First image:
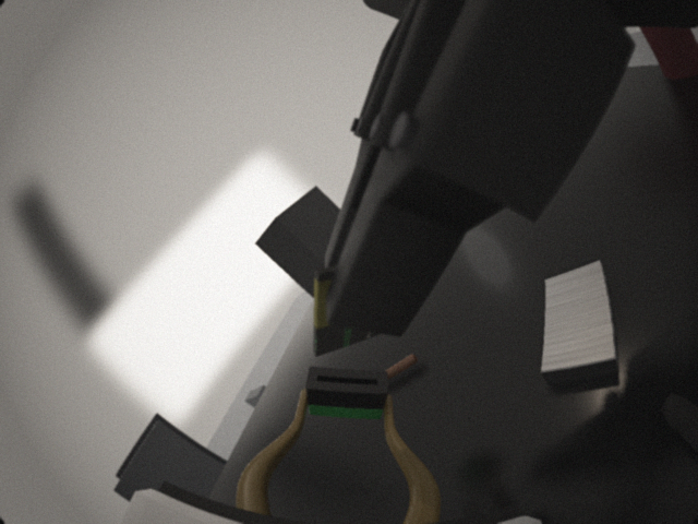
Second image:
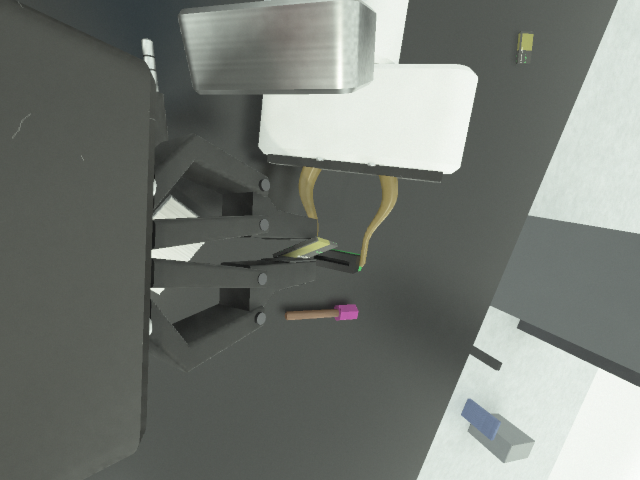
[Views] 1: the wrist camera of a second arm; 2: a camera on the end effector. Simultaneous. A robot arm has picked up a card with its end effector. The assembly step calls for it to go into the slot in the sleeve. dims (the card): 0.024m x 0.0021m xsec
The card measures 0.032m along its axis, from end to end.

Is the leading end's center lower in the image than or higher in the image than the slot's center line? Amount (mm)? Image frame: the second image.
higher, 5.9 mm
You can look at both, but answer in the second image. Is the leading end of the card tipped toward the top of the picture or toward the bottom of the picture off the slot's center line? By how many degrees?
down, 6 deg
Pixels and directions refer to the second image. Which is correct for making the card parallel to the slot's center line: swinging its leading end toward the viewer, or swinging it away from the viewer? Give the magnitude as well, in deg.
away, 2 deg
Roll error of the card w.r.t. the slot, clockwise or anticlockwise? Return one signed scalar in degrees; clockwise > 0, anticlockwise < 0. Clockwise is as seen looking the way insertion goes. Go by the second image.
-31
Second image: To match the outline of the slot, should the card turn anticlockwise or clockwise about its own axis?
clockwise
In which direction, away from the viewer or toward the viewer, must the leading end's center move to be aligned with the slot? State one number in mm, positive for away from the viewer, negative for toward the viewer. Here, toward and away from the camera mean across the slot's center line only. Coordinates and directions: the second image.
2.3
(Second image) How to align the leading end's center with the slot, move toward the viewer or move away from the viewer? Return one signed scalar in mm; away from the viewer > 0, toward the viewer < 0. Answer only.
2.3
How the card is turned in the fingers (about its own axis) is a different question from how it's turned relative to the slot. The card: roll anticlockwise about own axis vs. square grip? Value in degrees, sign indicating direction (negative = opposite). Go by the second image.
23
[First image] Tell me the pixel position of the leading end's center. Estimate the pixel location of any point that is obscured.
[349, 343]
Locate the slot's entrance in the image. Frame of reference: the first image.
[347, 380]
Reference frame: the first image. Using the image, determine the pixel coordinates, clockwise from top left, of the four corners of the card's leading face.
[313, 352], [378, 329], [382, 334], [315, 357]
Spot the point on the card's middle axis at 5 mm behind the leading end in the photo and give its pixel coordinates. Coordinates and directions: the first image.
[350, 333]
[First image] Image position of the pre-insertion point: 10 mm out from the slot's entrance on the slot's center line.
[348, 365]
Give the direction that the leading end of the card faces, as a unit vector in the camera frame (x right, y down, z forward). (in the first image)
[-0.10, 0.81, 0.57]
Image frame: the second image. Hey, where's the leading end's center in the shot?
[318, 252]
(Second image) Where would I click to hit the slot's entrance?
[330, 260]
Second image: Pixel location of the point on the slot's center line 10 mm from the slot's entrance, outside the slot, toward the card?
[326, 260]
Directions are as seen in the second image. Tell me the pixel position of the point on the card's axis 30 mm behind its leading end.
[295, 247]
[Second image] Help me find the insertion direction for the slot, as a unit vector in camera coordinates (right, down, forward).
[0.32, 0.01, 0.95]
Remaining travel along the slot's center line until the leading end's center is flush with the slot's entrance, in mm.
29.9 mm
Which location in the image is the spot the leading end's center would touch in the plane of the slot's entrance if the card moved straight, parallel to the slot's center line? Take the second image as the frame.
[333, 250]
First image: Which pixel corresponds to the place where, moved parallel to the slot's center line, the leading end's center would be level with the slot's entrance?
[346, 392]
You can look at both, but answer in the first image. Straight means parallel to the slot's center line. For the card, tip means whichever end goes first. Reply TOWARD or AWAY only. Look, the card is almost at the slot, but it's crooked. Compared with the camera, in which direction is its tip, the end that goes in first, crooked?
AWAY
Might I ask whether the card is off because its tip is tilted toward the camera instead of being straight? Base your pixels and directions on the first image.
No
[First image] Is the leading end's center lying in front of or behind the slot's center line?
in front
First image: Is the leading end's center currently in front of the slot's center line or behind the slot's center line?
in front
